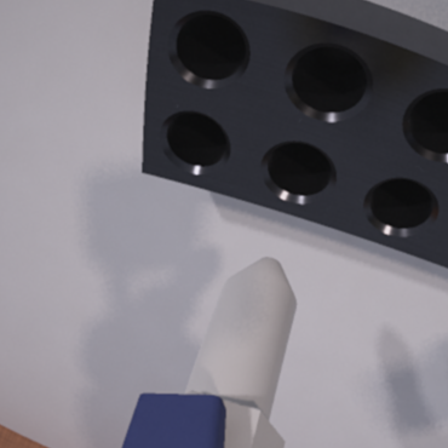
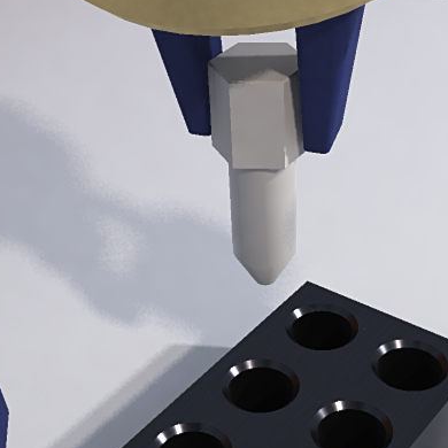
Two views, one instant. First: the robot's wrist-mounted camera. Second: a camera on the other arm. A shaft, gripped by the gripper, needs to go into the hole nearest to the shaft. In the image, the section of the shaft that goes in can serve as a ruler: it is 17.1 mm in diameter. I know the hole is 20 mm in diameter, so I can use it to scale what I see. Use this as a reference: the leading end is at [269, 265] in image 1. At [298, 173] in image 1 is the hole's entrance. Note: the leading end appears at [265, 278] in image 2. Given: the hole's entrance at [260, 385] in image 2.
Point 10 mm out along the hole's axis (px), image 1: [291, 193]
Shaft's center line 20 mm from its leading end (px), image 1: [248, 333]
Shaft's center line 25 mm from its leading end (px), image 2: [263, 201]
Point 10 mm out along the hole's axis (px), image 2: [259, 360]
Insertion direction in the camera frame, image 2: [0.04, 0.80, 0.60]
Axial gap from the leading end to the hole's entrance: 42 mm
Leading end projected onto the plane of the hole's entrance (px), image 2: [268, 391]
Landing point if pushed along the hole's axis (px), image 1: [303, 165]
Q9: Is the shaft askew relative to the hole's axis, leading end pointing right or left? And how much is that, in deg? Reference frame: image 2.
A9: 0.0 degrees
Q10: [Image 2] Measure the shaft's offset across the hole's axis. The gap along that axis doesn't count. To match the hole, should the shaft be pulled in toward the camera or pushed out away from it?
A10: Pushed out
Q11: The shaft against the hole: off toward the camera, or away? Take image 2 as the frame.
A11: toward the camera
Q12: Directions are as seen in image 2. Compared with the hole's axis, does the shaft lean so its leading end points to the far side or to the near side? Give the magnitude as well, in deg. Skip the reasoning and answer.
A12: 0.0 degrees
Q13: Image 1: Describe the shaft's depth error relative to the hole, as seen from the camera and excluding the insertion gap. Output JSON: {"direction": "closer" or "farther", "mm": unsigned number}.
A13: {"direction": "closer", "mm": 3}
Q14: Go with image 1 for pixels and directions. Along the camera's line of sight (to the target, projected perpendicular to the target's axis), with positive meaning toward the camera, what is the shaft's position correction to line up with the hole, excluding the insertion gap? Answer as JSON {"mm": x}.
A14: {"mm": -3}
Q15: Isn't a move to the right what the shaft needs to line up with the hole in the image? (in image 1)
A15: No
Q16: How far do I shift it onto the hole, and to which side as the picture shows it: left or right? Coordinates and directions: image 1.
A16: 1 mm to the left
